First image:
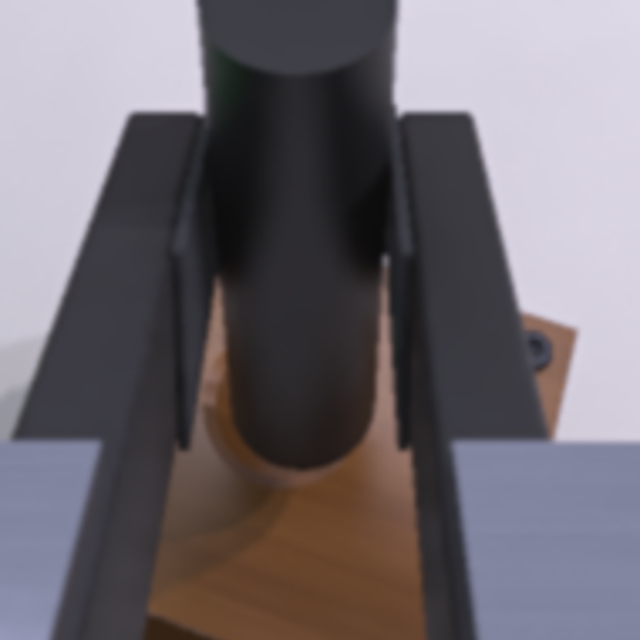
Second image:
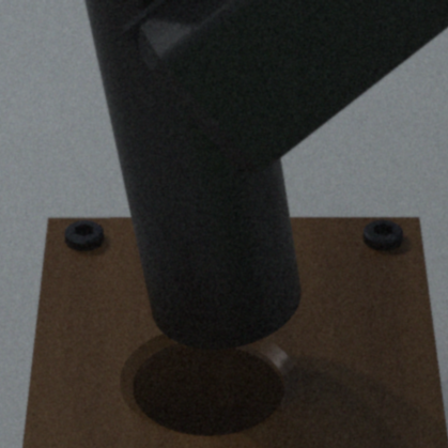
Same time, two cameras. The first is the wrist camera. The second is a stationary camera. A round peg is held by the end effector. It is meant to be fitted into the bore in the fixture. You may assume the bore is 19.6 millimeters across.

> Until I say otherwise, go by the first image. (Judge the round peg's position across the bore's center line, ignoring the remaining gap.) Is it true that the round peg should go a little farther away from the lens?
Yes
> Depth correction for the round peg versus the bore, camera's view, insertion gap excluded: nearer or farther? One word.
farther
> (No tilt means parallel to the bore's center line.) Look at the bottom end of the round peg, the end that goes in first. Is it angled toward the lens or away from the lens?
toward
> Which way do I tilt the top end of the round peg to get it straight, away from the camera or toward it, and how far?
Toward the camera, 8 degrees
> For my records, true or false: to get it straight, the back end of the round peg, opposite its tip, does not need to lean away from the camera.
True
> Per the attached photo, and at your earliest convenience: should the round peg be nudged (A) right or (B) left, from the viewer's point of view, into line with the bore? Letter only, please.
B
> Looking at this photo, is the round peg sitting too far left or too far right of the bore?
It's sitting too far right.
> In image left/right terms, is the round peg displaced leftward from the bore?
No
